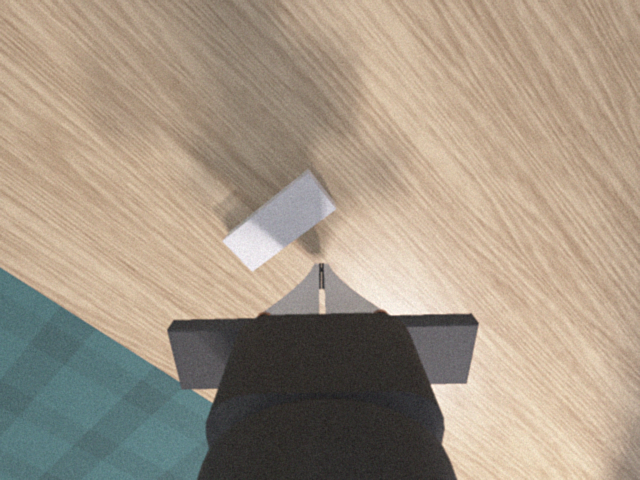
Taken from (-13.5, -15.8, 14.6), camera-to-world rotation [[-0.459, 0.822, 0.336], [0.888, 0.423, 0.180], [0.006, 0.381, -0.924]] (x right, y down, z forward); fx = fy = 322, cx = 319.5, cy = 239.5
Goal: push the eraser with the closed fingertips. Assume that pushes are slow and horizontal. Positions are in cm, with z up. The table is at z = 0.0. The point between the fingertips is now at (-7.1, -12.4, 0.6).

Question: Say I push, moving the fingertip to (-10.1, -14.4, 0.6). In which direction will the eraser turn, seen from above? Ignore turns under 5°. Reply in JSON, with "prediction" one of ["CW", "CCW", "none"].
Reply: {"prediction": "CCW"}
